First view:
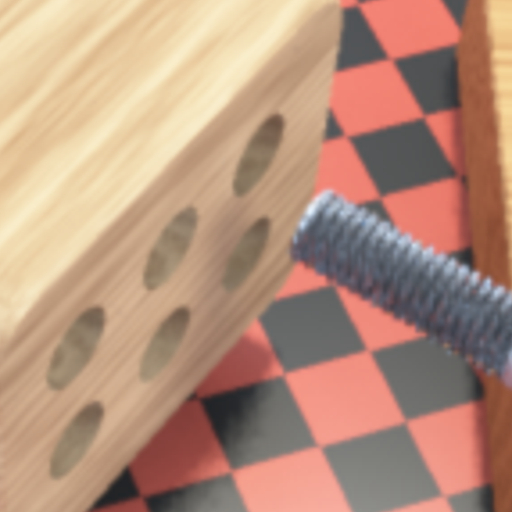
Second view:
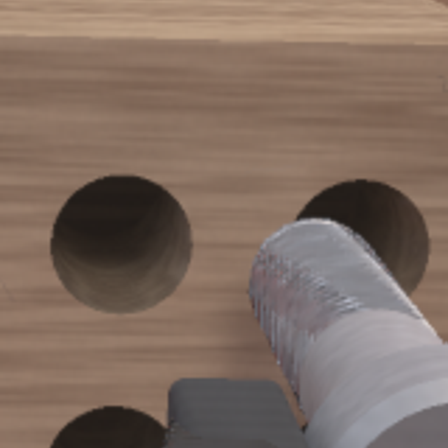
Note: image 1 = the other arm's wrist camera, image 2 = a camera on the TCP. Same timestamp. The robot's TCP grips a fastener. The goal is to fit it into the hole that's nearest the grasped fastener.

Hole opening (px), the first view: [258, 155]
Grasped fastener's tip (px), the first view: [309, 224]
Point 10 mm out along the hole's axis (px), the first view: [325, 192]
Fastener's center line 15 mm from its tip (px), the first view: [413, 283]
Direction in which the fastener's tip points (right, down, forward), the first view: [-0.80, -0.53, 0.28]
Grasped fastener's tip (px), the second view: [312, 281]
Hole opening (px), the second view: [358, 249]
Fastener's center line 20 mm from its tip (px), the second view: [351, 344]
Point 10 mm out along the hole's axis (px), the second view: [378, 274]
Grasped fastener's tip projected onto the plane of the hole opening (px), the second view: [294, 254]
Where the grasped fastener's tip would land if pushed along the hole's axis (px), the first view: [235, 182]
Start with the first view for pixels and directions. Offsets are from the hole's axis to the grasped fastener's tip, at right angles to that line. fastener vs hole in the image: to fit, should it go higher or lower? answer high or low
high
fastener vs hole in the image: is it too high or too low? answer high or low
low
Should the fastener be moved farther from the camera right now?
Yes
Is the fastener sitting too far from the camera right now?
No
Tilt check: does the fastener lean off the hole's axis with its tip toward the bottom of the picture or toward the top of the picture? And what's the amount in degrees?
1 deg up
